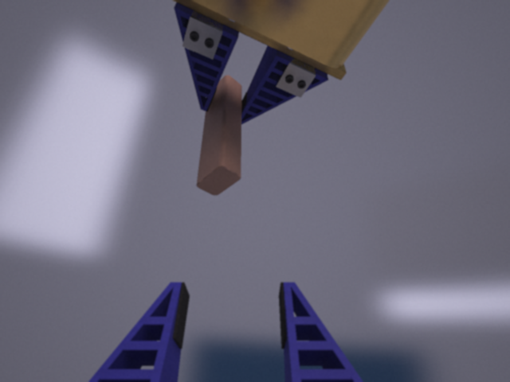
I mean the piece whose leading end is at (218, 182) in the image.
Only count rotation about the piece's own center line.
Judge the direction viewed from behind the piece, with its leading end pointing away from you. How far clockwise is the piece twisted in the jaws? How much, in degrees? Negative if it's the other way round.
-19

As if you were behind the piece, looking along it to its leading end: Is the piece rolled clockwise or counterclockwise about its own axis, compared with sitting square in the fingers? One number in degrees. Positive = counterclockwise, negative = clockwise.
+19

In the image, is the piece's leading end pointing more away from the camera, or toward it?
Toward

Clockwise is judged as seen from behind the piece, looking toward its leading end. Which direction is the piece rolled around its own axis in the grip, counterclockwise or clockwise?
Counterclockwise
